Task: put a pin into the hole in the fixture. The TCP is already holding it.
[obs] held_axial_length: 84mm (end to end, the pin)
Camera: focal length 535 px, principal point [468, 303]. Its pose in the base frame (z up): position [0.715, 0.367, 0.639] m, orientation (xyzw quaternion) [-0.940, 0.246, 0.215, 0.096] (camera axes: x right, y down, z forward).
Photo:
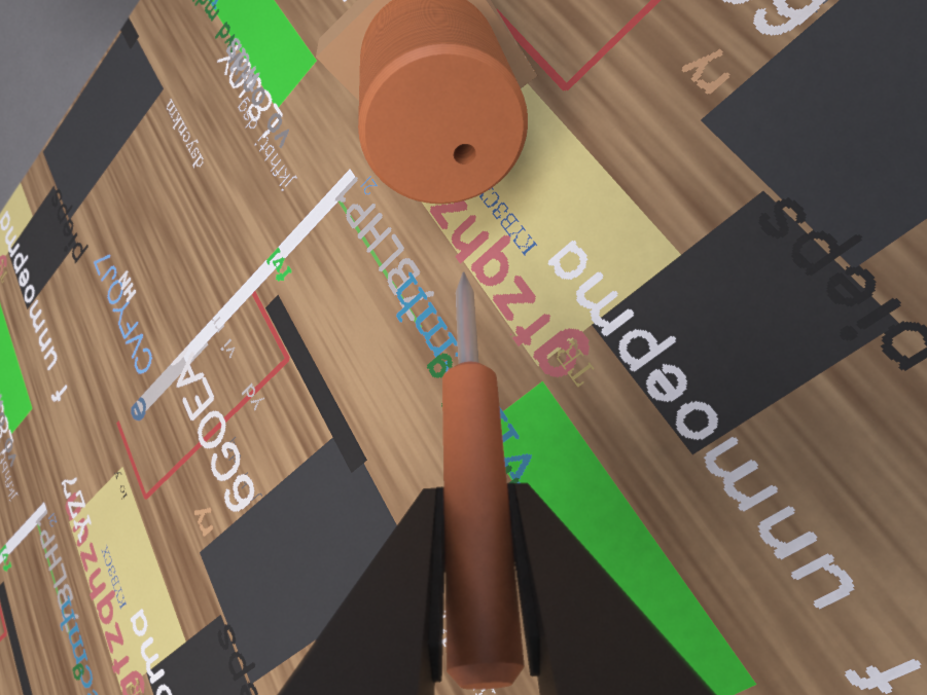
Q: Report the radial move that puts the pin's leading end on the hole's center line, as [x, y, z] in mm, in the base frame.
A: [17.8, 10.5, 17.7]

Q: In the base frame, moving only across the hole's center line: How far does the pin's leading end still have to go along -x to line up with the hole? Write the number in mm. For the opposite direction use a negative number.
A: -17.8

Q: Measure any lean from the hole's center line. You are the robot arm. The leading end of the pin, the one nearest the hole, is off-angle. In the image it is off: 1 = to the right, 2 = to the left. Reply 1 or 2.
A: 1

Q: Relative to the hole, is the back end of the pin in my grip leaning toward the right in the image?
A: No

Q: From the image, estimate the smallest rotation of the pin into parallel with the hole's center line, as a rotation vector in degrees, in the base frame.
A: [0, 3, 5]

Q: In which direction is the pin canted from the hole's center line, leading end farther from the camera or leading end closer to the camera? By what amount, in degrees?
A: 2.4° closer

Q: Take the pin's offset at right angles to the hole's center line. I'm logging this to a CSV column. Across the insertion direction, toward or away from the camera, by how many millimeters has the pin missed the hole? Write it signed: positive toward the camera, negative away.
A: -26.5

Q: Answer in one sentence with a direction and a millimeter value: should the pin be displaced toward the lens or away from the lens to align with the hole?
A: It should be displaced 26.5 mm toward the lens.
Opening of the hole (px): [464, 154]
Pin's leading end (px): [463, 272]
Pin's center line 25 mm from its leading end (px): [468, 354]
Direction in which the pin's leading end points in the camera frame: [-0.05, -0.75, 0.66]

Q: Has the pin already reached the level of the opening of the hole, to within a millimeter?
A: No
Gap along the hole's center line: 9.6 mm
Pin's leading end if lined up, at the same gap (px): [470, 177]
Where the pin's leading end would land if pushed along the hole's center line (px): [459, 248]
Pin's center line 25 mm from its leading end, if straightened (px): [478, 349]
